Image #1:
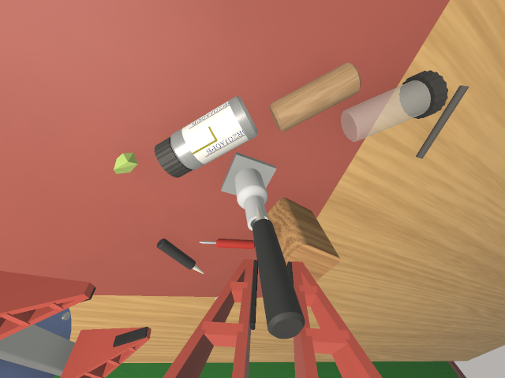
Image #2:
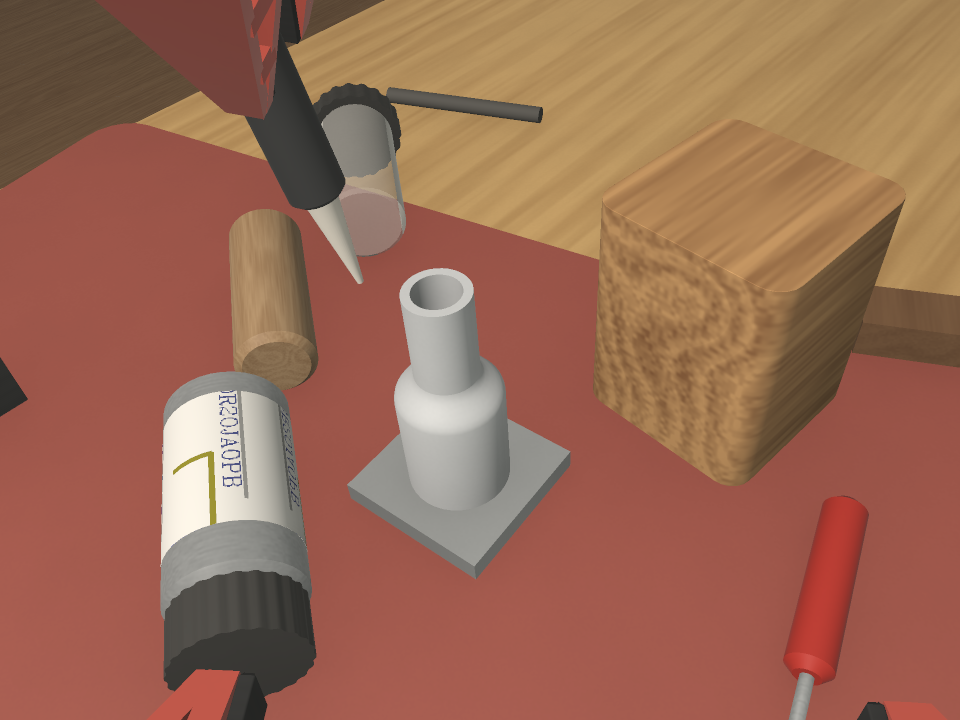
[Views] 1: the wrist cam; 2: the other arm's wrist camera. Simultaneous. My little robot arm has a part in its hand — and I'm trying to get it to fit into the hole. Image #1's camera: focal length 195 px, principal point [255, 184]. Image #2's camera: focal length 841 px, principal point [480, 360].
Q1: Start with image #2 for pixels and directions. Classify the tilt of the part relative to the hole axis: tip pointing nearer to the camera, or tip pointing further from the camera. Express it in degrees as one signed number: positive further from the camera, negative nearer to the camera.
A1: -2
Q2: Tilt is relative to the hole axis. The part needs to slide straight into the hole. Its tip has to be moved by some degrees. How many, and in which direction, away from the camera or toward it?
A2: 2 degrees, away from the camera.
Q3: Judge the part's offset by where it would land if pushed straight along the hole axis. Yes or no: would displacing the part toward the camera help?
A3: Yes
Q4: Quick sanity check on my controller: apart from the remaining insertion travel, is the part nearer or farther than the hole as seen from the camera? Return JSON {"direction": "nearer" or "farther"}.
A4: {"direction": "farther"}
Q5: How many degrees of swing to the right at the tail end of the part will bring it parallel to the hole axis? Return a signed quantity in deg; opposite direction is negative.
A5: 11
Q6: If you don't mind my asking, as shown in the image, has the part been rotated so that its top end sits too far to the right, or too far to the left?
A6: Its top end sits 11° too far to the left.
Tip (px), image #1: [257, 207]
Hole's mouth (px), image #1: [258, 223]
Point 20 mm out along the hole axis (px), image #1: [264, 248]
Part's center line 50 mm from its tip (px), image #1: [273, 273]
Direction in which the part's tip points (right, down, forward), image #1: [-0.10, -0.37, 0.92]
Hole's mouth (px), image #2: [436, 291]
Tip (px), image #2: [360, 281]
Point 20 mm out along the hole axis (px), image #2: [424, 203]
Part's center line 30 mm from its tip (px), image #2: [296, 147]
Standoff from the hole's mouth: 1 mm
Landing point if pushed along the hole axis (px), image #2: [361, 286]
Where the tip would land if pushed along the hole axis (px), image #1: [257, 206]
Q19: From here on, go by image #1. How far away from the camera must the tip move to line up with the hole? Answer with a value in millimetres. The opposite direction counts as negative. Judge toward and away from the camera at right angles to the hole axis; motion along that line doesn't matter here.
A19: 15
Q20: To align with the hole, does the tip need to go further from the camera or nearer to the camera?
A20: Further
